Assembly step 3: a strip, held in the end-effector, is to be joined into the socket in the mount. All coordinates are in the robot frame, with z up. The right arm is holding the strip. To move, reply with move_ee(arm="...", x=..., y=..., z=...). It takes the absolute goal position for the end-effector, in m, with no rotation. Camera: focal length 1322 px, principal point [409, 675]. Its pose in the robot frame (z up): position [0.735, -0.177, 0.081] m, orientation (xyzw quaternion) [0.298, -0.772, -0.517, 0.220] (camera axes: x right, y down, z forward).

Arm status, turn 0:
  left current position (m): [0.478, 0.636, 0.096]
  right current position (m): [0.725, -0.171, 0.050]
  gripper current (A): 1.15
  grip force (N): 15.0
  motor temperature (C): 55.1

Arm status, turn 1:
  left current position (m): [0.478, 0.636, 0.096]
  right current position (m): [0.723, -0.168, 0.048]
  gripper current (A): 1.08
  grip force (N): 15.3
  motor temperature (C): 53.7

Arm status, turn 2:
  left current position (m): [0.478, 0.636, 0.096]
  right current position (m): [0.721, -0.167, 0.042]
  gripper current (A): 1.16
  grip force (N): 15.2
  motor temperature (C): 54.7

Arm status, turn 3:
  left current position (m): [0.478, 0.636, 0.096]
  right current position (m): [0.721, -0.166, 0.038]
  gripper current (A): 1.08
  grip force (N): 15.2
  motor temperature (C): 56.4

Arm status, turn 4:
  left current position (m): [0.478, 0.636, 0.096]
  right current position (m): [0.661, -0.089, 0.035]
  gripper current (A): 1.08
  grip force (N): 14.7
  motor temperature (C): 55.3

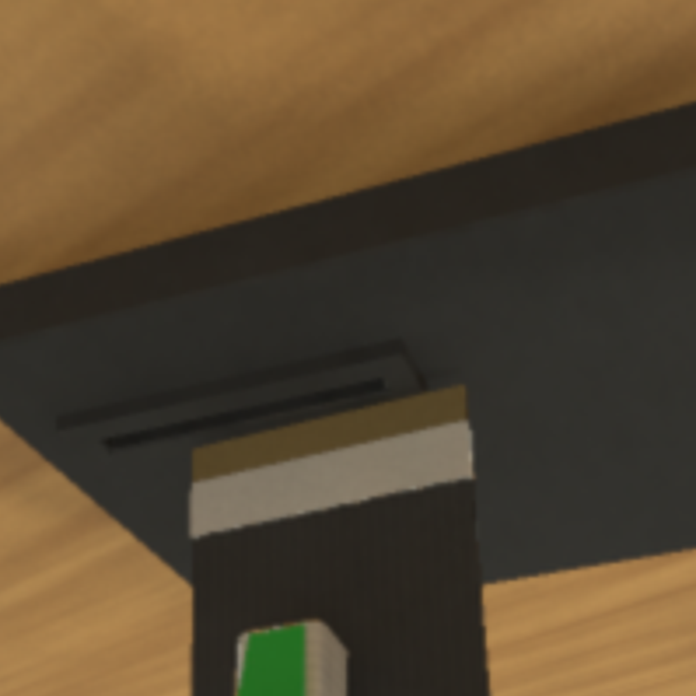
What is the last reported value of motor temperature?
55.3 C
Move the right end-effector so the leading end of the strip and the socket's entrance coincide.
move_ee(arm="right", x=0.667, y=-0.083, z=0.035)
